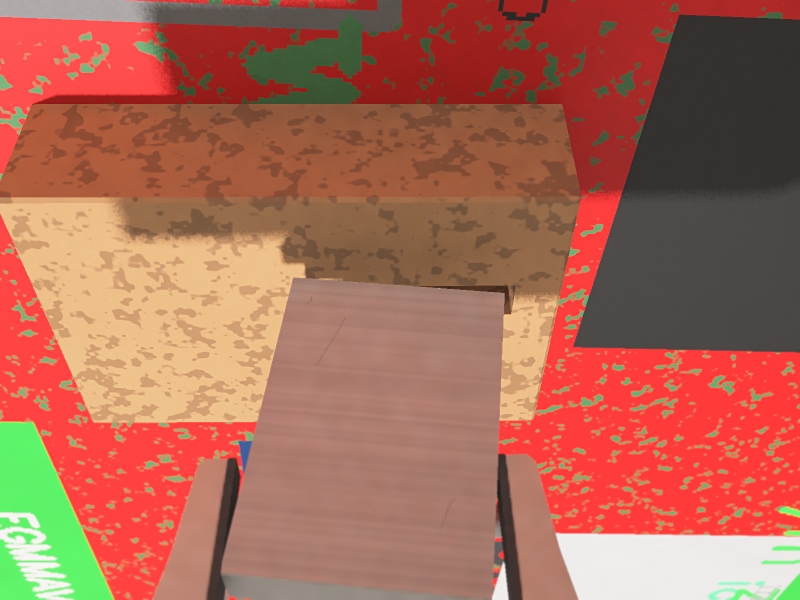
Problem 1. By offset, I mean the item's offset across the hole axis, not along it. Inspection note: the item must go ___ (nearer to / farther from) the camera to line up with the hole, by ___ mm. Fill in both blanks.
Farther from, 8.6 mm

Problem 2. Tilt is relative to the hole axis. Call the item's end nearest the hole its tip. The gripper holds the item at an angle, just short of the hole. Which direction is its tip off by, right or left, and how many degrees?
Right, 7 degrees

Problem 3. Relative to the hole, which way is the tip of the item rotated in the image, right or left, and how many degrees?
Right, 7 degrees

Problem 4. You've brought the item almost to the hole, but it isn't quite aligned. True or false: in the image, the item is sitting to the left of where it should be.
True

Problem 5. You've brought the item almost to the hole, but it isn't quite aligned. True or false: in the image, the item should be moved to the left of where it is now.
False
